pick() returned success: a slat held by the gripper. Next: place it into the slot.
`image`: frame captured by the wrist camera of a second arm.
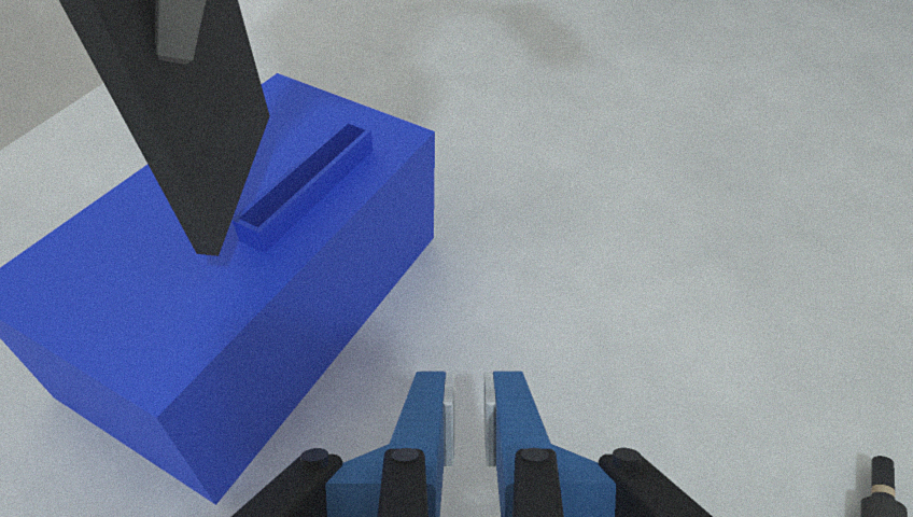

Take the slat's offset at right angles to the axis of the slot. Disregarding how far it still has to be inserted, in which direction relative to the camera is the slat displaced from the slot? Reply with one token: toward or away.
toward
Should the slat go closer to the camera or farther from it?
Farther
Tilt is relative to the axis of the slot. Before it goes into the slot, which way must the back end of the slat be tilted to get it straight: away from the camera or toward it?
The back end must be tilted 7.9° away from the camera.
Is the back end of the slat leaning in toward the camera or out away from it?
toward
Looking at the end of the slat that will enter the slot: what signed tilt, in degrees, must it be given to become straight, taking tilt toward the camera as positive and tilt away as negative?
7.9°
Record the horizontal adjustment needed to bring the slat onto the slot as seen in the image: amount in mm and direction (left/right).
19 mm right
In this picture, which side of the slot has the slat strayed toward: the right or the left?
It has strayed toward the left.
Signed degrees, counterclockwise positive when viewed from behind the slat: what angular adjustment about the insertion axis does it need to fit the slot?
-24.2
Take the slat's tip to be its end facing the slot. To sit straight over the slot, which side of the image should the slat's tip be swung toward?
Left
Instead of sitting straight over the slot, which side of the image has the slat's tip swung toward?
Right
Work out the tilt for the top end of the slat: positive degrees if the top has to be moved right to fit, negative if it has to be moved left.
+2.2°
